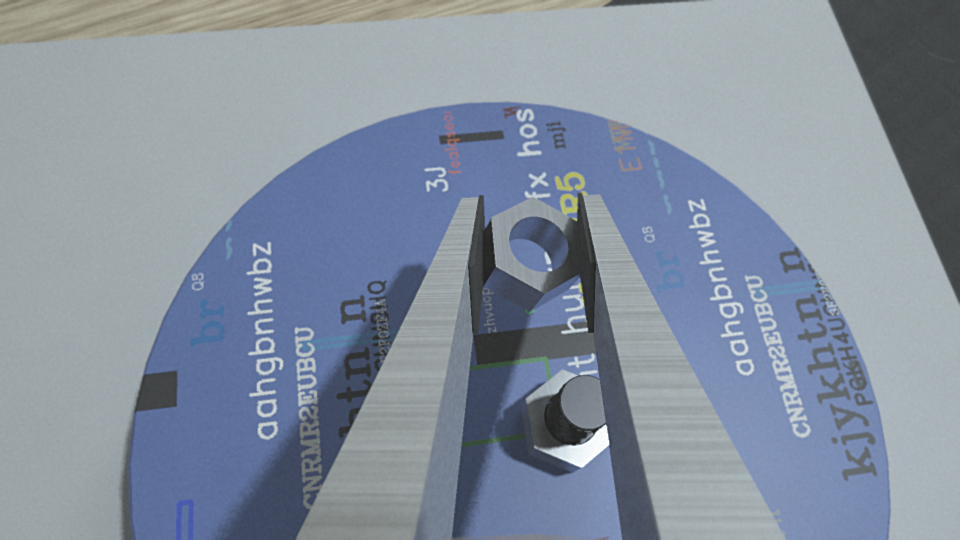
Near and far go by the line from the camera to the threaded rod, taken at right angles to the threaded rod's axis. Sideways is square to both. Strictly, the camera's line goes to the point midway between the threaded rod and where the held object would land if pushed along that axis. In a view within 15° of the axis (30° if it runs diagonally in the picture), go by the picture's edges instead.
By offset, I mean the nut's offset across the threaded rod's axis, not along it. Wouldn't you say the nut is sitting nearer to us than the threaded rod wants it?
No
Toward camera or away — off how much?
15.9 mm away from the camera.
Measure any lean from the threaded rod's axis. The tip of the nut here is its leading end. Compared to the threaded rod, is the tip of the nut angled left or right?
Left.
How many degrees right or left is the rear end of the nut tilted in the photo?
7° right.
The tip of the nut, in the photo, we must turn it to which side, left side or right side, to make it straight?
right
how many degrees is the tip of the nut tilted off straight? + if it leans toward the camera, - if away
+7°
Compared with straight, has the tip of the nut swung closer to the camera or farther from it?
closer
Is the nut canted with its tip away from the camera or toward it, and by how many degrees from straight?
Tip toward the camera, 7°
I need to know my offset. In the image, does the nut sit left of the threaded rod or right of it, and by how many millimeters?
Left of it, 21.2 mm
